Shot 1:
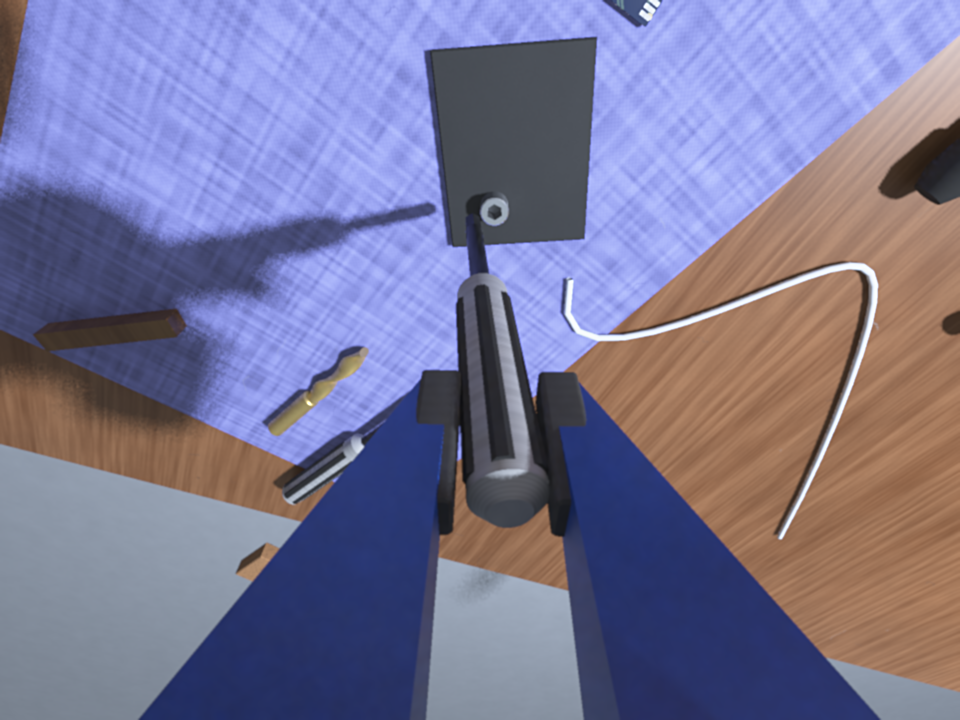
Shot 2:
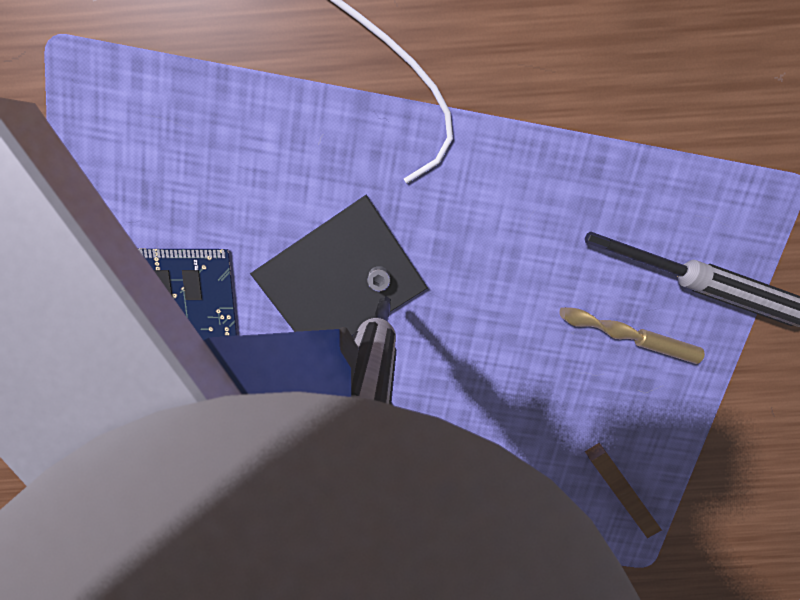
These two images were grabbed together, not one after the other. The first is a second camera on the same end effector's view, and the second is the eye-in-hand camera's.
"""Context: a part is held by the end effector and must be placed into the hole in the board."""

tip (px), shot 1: [472, 220]
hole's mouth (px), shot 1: [494, 212]
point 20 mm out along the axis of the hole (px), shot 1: [495, 234]
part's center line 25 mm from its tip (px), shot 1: [476, 251]
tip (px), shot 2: [385, 301]
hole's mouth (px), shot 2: [378, 280]
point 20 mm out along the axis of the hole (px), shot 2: [376, 292]
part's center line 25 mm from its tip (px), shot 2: [381, 316]
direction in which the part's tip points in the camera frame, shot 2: [0.03, -0.22, 0.97]
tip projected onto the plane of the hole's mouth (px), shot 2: [385, 295]
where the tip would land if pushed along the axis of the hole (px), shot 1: [473, 210]
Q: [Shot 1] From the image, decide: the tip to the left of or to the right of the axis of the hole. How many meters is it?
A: 0.0077 m left
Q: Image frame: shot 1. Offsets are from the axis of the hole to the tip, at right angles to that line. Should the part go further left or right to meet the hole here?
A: right
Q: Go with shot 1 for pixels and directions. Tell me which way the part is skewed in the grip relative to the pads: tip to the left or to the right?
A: left
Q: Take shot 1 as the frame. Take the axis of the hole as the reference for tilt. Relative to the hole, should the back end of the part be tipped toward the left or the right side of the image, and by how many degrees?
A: Toward the left side, 4 degrees
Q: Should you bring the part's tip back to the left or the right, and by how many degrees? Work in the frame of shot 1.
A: The right, 4°
